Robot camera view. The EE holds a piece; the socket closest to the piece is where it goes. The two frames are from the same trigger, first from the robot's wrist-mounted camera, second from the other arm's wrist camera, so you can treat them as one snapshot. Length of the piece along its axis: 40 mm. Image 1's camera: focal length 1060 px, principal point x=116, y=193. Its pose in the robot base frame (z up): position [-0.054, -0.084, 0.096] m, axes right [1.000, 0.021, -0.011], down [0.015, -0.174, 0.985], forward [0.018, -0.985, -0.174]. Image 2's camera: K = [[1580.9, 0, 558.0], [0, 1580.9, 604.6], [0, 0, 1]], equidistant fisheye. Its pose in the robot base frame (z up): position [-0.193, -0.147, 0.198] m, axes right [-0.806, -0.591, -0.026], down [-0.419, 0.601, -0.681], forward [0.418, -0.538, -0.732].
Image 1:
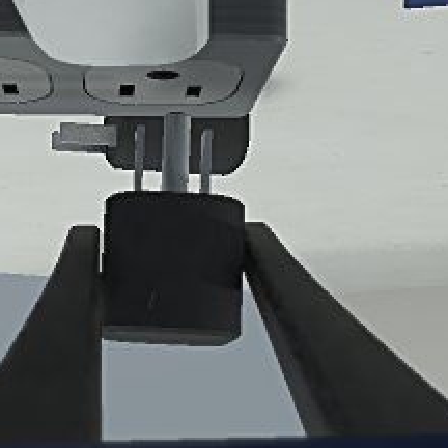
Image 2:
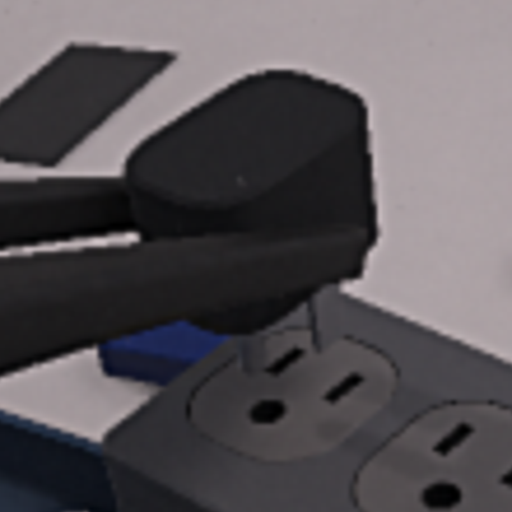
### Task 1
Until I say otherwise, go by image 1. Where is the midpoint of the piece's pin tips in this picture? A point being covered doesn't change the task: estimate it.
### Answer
x=175, y=123
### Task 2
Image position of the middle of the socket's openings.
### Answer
x=161, y=83
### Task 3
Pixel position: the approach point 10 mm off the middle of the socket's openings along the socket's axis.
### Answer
x=161, y=136
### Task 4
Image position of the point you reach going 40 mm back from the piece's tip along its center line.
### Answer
x=166, y=339
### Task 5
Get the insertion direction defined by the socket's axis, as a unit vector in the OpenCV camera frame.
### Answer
[0.01, -0.98, 0.17]
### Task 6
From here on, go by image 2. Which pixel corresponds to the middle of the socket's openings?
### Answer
x=292, y=391
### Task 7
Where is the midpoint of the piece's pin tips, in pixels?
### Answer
x=279, y=346
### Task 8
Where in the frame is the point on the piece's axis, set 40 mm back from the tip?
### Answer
x=245, y=130
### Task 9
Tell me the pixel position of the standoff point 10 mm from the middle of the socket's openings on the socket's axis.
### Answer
x=283, y=341
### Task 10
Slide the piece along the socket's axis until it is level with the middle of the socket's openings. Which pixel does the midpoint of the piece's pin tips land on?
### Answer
x=285, y=381
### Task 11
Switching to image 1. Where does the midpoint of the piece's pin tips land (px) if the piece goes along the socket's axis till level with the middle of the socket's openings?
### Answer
x=175, y=85
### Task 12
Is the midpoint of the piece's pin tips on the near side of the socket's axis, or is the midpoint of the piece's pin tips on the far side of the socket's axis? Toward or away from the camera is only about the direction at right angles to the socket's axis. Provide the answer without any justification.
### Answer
far side
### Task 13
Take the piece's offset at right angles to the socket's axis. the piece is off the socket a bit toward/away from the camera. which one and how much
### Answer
away, 1.4 mm
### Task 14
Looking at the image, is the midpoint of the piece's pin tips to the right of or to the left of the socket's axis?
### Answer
right
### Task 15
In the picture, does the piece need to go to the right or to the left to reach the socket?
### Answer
It needs to go to the left.
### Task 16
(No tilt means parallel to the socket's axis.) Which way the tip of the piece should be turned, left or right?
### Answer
It should be turned to the left.
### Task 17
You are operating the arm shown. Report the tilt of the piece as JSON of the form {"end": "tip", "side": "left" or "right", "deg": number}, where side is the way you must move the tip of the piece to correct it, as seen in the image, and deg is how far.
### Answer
{"end": "tip", "side": "left", "deg": 2}
